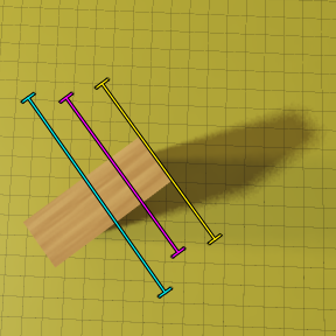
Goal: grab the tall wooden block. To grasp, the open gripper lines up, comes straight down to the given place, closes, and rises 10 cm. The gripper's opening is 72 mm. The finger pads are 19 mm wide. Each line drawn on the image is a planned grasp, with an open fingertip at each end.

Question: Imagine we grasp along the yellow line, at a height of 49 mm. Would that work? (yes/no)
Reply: yes
